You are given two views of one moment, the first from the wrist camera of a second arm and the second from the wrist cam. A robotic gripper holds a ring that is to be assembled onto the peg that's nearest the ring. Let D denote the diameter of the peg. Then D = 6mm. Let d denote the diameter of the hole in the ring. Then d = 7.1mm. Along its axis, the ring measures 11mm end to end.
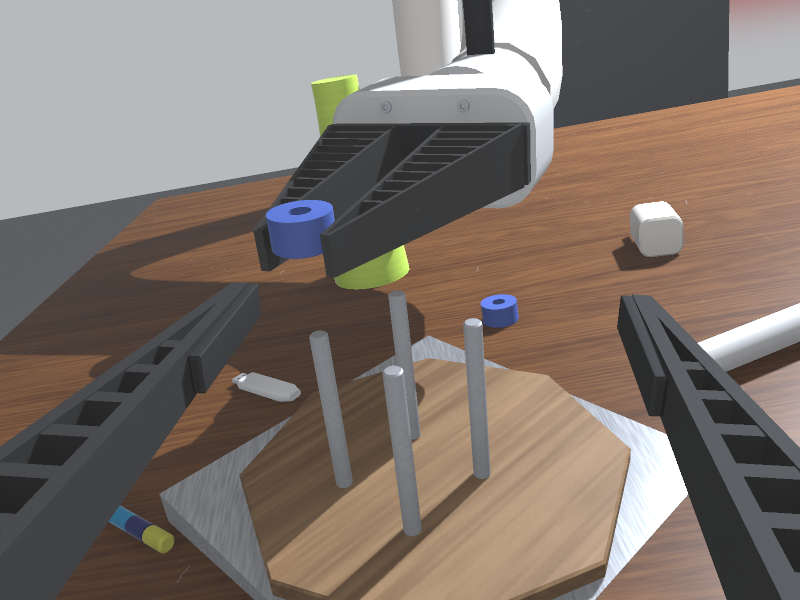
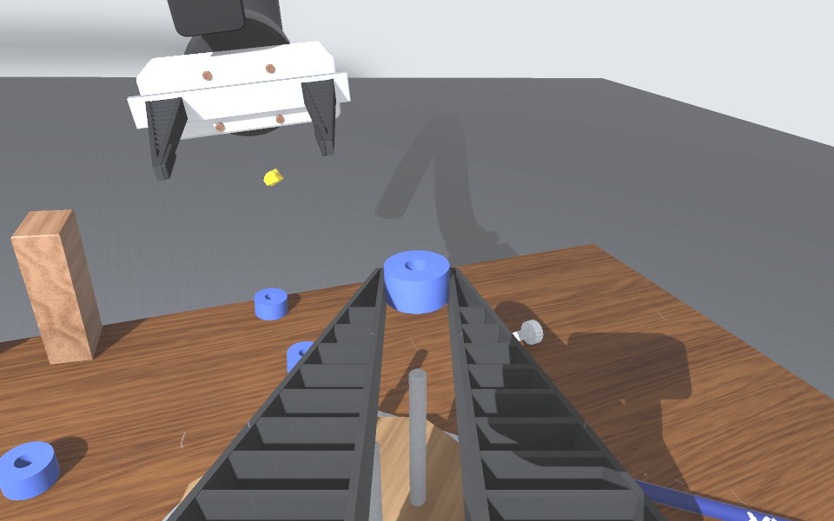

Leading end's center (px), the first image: (304, 246)
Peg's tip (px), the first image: (318, 334)
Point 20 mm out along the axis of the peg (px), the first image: (308, 277)
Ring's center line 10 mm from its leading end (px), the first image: (300, 214)
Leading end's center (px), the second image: (417, 297)
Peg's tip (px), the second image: (417, 373)
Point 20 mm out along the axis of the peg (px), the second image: (417, 323)
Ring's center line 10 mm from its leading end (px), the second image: (416, 268)
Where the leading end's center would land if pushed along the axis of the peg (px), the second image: (417, 374)
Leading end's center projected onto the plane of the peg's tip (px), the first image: (320, 332)
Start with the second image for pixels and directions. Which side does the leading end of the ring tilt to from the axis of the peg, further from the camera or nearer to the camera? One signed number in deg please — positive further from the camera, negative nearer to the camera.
1
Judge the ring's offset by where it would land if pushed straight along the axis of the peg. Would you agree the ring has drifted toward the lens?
Yes
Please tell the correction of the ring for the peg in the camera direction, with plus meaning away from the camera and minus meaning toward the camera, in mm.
+1 mm
